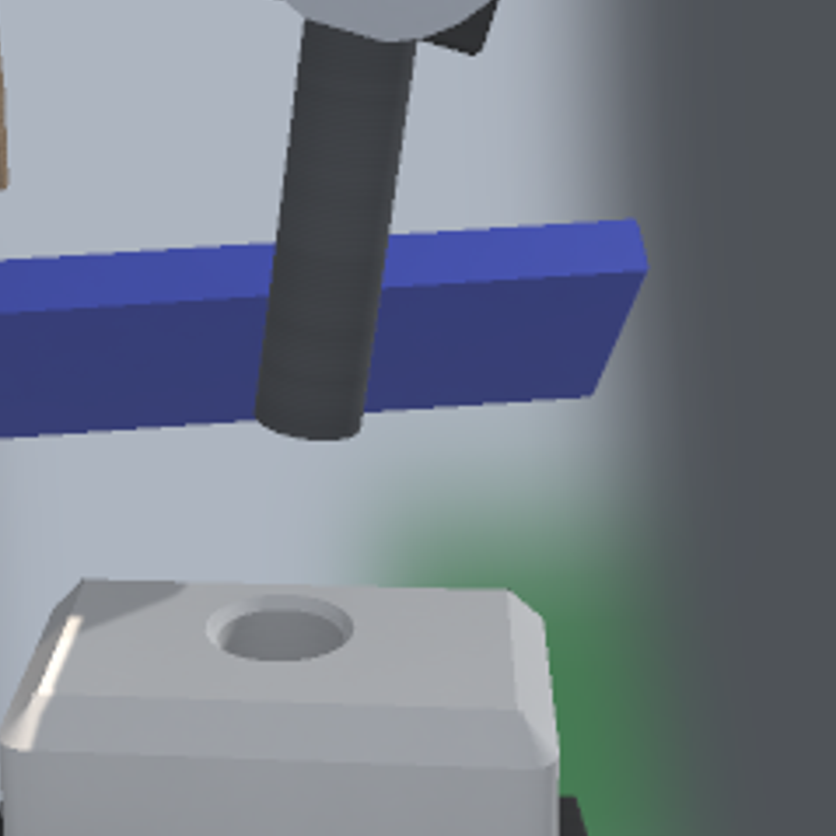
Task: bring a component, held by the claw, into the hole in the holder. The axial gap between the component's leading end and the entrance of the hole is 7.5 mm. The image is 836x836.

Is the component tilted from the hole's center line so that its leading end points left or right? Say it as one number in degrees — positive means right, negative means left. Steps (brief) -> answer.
Leading end at [307, 419]
20 mm back along its center line: [346, 137]
If it were straight, that would be at [303, 133]
The difference has a component of 42.7 px right
At about 15.25 px/mm, that's 42.7 / 15.25 = 2.8 mm
Its rear end leans asin(2.8 / 20) = 8° that way, so its leading end points left
Answer: -8
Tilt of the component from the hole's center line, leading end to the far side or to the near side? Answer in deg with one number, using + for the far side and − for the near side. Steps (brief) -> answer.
If it were straight, the component would be seen about 70° from end-on
It's seen about 69° from end-on
Its rear end leans 70 - 69 = 1° to the near side, so its leading end points to the far side
Answer: +1
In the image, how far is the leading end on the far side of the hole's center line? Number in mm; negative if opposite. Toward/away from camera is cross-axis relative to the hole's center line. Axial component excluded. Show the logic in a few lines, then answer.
Leading end at [307, 419], hole at [279, 626]
Gap along the axis ≈ 7.5 mm
Pushed straight in, it lands at [308, 521]
Its miss has a component of 104.9 px to the far side
Scale that way ≈ 6.43 px/mm
Offset = 104.9 / 6.43 = 16.3 mm
Answer: +16.3
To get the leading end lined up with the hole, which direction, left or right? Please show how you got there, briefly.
Leading end at [307, 419], hole at [279, 626]
Gap along the axis ≈ 7.5 mm
Pushed straight in, it lands at [308, 521]
Its miss has a component of 30.9 px right
Scale that way ≈ 15.26 px/mm
Offset = 30.9 / 15.26 = 2.0 mm
Answer: Left
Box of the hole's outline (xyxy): [217, 599, 342, 656]
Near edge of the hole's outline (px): [279, 656]
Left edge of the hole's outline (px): [217, 627]
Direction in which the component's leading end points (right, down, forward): [-0.11, 0.95, 0.29]
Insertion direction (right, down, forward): [0.03, 0.96, 0.27]
